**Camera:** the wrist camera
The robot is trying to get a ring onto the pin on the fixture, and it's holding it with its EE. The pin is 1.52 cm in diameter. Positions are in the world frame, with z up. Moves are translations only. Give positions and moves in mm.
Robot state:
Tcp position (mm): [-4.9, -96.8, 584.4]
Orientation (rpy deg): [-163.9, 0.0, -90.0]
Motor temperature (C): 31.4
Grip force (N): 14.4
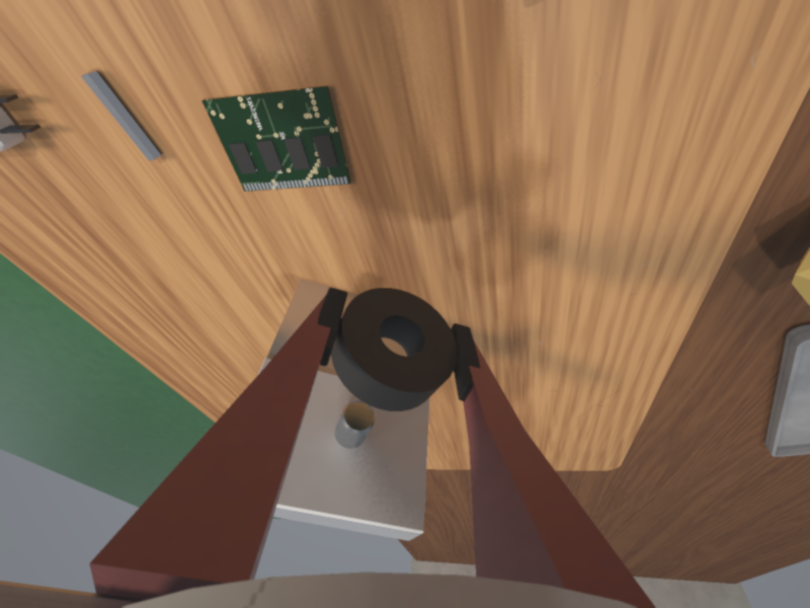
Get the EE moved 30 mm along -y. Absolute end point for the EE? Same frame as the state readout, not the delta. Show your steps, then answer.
Now at [-4.9, -96.8, 584.4]
Move by [0.0, -30.0, 0.0]
x: -4.9 + 0.0 = -4.9
y: -96.8 - 30.0 = -126.8
z: 584.4 + 0.0 = 584.4
=> [-4.9, -126.8, 584.4]

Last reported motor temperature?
31.4 C
